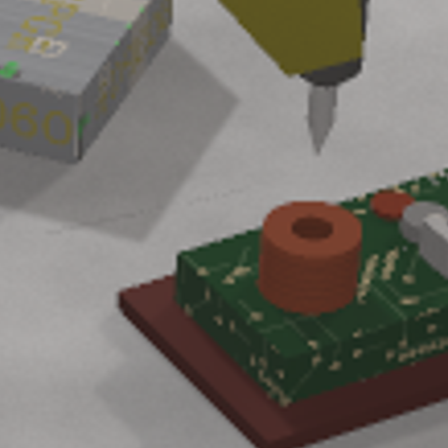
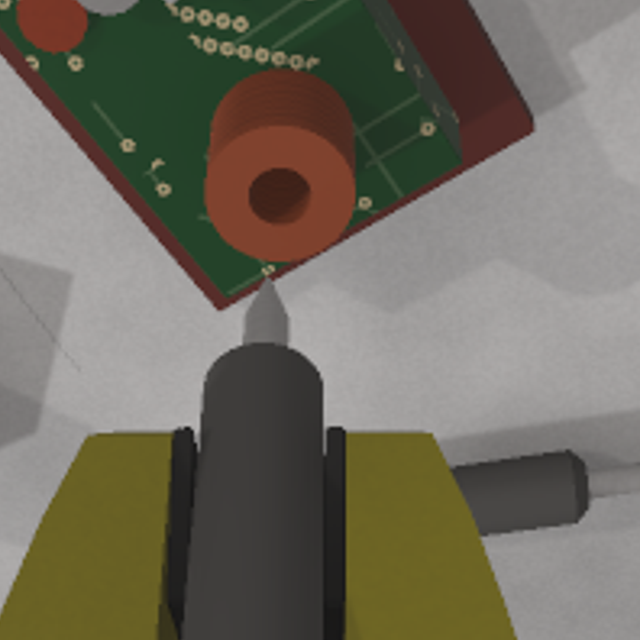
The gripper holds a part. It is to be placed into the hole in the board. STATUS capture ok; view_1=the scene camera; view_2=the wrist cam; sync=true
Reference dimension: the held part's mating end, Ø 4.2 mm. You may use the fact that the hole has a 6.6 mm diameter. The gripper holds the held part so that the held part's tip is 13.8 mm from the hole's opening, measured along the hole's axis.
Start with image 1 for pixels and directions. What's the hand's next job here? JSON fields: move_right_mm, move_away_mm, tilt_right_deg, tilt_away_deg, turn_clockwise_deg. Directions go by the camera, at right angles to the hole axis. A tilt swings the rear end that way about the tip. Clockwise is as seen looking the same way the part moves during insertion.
{"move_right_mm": 0.4, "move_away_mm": -0.8, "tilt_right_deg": 0, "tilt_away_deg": 0, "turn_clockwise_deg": 0}
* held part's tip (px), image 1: [317, 153]
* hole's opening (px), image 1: [312, 228]
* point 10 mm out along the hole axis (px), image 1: [317, 176]
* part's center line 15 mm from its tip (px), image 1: [325, 72]
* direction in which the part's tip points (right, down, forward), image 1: [0.06, 0.79, 0.61]
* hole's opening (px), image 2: [279, 196]
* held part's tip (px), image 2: [268, 280]
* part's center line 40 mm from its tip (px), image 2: [255, 587]
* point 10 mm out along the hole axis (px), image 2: [277, 254]
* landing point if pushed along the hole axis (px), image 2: [272, 199]
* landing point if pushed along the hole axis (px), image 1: [310, 225]
